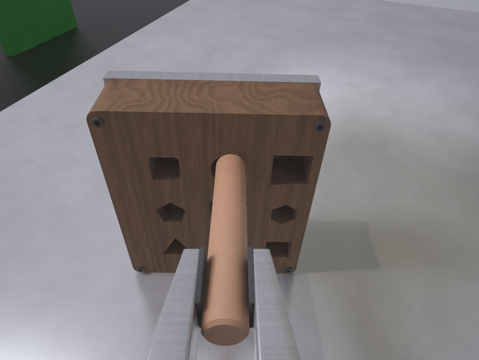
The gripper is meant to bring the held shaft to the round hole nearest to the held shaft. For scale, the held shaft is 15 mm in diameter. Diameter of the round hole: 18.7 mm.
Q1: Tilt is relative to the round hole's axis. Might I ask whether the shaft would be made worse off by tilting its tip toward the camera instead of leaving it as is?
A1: No
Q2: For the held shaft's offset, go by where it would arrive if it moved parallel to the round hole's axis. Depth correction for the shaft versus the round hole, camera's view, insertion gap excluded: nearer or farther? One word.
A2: farther
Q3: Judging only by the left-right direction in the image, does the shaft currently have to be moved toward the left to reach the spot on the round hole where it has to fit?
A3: Yes
